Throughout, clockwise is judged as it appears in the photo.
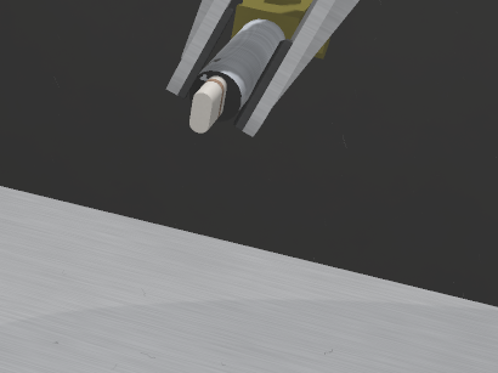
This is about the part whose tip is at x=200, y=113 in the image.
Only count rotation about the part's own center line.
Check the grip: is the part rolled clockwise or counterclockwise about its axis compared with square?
counterclockwise

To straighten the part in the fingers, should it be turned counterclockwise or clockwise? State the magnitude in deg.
clockwise, 19 degrees
